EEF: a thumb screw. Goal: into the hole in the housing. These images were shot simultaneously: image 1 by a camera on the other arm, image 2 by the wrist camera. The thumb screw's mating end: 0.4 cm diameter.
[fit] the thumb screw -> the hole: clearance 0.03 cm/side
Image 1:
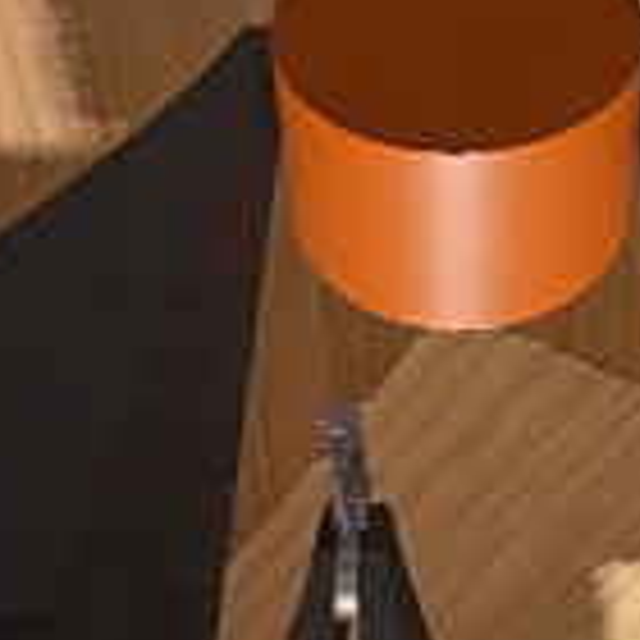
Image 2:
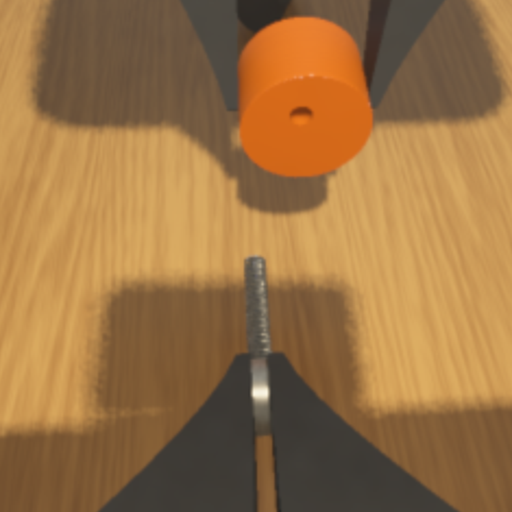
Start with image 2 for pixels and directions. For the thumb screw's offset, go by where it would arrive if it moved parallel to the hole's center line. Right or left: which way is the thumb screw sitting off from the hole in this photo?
left

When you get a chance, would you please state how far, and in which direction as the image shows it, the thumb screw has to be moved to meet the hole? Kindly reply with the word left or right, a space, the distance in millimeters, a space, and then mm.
right 11 mm

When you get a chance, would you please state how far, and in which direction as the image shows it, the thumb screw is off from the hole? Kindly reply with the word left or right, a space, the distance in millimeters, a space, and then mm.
left 11 mm

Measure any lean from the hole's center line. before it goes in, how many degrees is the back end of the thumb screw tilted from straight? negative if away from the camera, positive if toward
-2°

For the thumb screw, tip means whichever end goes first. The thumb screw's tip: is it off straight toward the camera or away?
Toward, by 2°.

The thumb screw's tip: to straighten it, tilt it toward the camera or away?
Away, by 2°.

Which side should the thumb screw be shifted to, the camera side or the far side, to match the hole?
The camera side, 4 mm.

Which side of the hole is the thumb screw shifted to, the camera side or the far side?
The far side, 4 mm.

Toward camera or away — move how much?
4 mm toward the camera.
